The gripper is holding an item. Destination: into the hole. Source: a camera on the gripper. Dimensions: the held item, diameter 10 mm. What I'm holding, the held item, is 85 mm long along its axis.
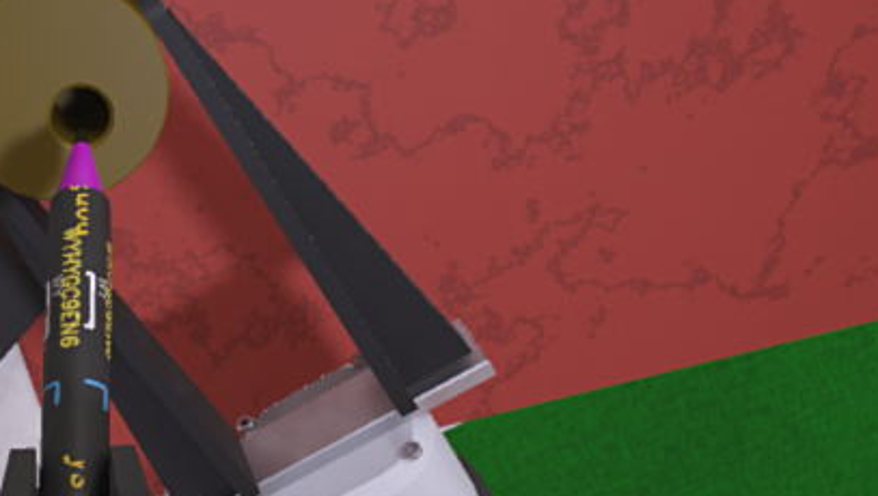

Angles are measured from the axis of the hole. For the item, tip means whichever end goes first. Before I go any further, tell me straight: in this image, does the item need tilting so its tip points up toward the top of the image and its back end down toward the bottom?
No
